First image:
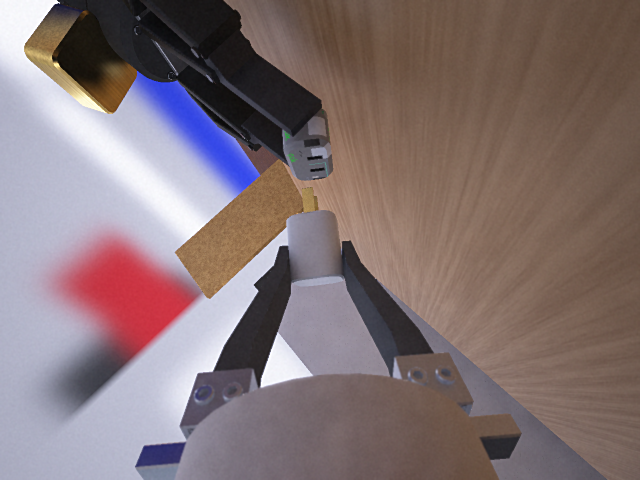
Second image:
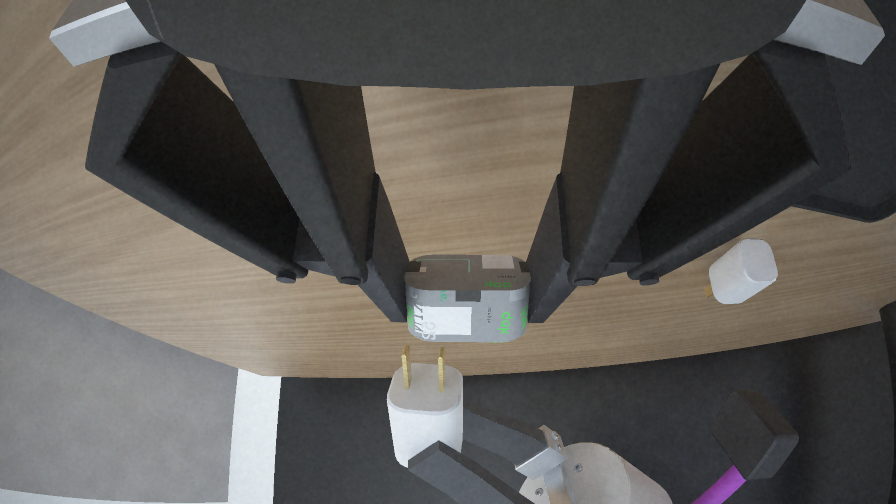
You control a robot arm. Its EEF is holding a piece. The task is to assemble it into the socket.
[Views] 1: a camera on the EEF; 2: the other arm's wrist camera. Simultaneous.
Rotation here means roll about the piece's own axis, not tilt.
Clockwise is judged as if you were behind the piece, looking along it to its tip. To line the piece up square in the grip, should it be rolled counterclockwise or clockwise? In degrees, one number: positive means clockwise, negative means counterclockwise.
+10
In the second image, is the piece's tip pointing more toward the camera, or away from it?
Toward
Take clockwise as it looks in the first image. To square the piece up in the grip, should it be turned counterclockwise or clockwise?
Clockwise
